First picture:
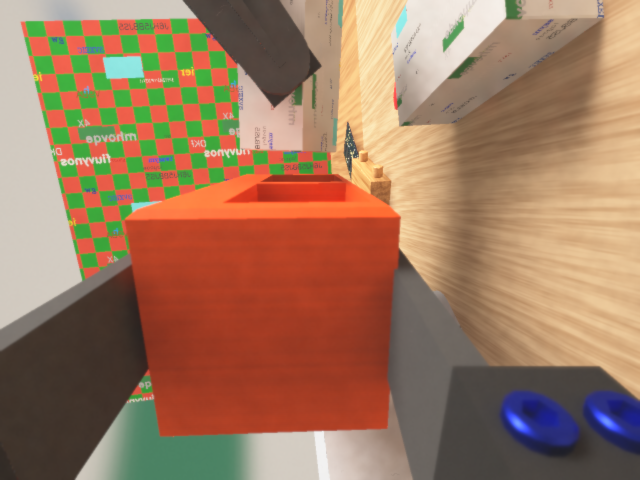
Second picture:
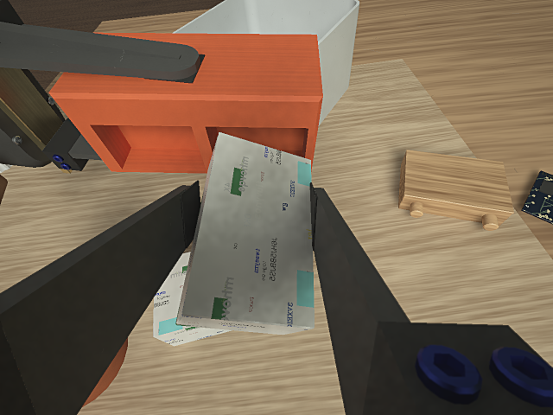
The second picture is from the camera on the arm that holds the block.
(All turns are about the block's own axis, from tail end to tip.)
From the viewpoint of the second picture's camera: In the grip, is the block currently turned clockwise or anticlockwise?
clockwise

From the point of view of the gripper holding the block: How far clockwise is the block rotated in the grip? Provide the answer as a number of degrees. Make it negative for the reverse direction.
+22
